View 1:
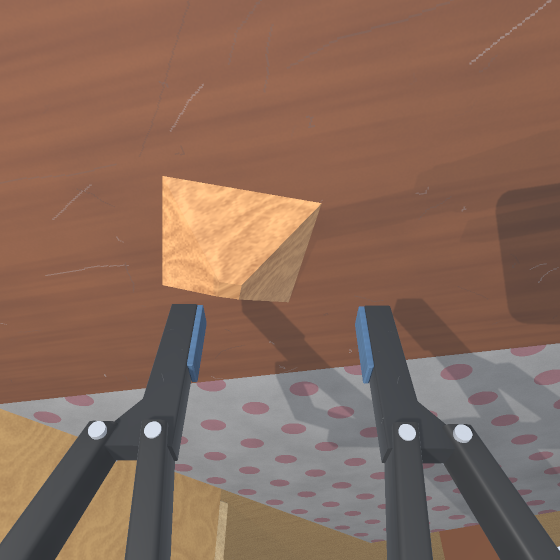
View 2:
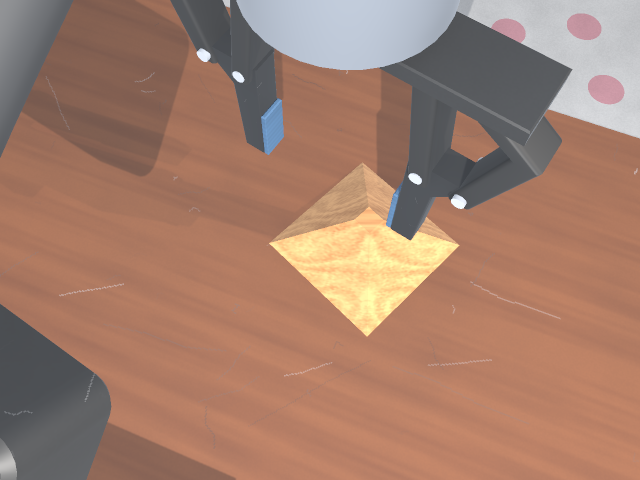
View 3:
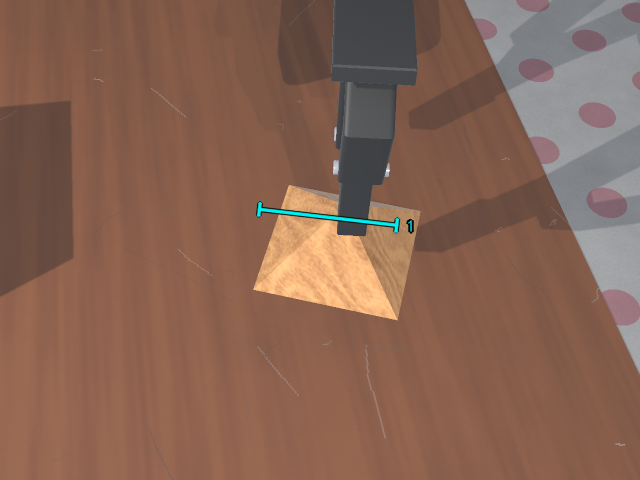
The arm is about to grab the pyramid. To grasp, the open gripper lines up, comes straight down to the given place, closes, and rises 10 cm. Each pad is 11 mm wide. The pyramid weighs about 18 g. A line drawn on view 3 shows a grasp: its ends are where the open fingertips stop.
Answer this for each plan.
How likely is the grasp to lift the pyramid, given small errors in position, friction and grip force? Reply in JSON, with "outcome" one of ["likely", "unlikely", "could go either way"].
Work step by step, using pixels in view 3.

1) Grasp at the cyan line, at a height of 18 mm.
Open fingertips: (259, 209) and (396, 225)
Way in: clear.
The fingers overlap it by 6 mm from their tips.
They meet a corner or a slope.
That's too steep for friction to hold.
Answer: {"outcome": "unlikely"}
